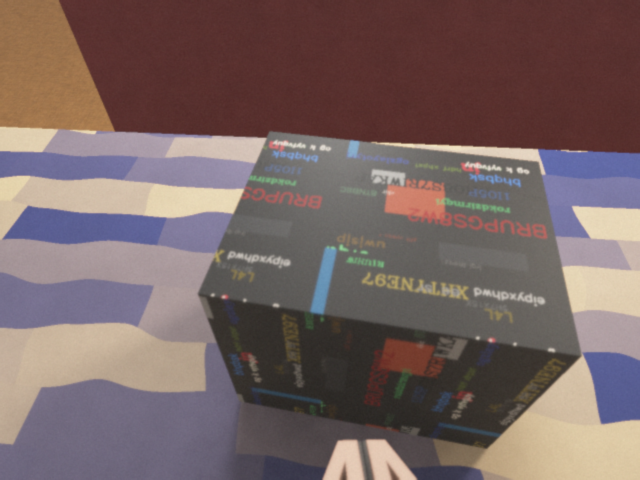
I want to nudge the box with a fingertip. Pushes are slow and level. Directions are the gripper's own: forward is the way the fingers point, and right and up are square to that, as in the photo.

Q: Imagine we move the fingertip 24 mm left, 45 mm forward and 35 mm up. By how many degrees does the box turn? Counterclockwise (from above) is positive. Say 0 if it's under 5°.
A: -22

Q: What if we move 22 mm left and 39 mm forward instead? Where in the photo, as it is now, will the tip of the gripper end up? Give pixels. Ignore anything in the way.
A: [280, 387]

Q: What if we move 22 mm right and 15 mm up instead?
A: [458, 413]

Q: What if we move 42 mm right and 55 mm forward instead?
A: [460, 361]

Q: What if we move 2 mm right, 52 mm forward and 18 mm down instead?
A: [351, 413]

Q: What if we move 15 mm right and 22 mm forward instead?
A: [405, 415]
